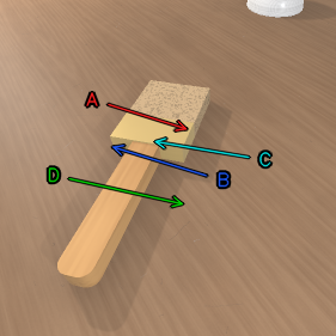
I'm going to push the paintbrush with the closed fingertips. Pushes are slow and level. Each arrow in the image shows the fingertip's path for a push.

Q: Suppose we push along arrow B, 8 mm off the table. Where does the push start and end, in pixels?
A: From [206, 175] to [113, 147]

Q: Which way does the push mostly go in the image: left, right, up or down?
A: left

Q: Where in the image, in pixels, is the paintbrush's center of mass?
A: [150, 143]

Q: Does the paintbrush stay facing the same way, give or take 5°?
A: No
